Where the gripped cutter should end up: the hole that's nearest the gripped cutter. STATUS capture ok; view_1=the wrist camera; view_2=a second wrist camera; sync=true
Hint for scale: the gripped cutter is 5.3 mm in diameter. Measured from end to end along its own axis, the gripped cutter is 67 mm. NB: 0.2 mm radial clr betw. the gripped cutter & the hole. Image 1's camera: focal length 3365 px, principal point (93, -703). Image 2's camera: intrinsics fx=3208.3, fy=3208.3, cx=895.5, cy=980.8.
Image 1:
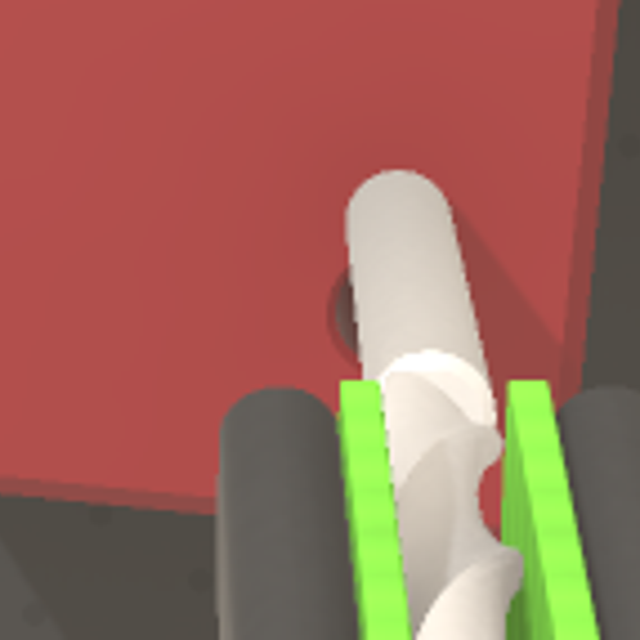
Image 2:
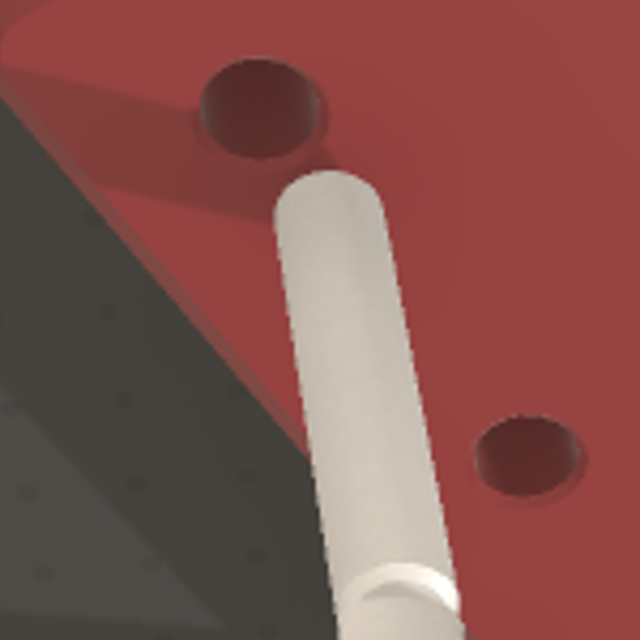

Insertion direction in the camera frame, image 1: [0.00, 0.00, 1.00]
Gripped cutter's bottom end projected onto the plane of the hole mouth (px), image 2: (325, 190)
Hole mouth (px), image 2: (260, 116)
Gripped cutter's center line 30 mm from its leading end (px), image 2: (398, 614)
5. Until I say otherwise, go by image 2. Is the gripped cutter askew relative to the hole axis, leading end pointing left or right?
Left
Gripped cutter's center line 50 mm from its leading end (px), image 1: (464, 603)
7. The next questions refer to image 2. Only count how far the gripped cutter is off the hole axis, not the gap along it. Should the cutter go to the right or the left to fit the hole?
It should go to the left.
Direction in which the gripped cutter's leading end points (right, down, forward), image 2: [-0.22, -0.73, 0.65]
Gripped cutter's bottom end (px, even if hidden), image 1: (398, 220)
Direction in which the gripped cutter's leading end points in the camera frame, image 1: [0.04, 0.00, 1.00]
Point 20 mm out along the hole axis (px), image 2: (285, 380)
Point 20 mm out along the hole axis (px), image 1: (431, 447)
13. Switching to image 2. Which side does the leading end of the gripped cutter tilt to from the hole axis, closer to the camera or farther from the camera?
Farther
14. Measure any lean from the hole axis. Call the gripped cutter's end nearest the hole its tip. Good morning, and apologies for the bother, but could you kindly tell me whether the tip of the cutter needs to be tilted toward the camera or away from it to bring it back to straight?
Toward
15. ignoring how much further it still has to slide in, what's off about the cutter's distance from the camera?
it's too far
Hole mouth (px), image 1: (391, 314)
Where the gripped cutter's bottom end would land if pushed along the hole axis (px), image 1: (395, 211)
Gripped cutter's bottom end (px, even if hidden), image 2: (328, 211)
